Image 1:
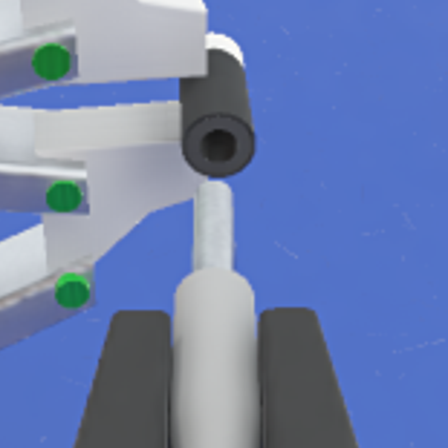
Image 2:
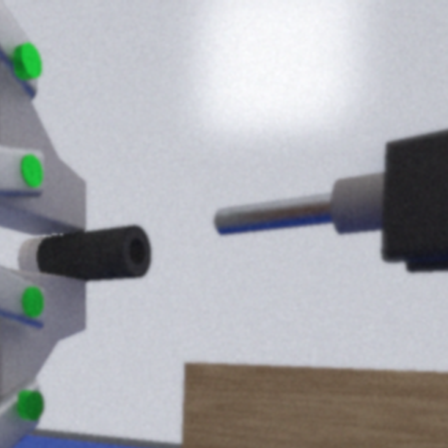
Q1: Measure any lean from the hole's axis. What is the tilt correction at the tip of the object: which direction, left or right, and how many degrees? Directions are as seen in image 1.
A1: Left, 2°
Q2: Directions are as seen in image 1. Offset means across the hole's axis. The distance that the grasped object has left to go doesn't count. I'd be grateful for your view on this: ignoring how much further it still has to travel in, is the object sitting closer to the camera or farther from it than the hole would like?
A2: closer
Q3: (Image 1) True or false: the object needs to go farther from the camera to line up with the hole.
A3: True
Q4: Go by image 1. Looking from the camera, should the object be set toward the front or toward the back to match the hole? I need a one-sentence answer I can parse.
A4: It should be set toward the back.
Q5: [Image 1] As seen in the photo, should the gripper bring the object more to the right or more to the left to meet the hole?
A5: It should bring it more to the right.
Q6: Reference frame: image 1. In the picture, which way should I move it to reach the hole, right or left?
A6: right
